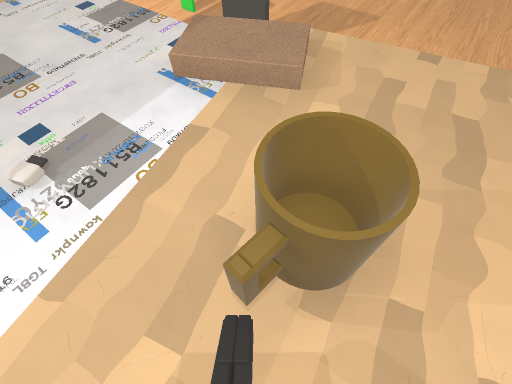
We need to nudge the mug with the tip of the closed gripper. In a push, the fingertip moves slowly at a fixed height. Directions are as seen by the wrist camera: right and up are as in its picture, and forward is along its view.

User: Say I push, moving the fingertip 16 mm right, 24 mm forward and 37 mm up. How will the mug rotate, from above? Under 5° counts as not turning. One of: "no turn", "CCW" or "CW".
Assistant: CW

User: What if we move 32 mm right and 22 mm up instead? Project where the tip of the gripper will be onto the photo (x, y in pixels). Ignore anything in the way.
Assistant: [309, 280]

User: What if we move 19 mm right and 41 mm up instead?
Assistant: [280, 238]
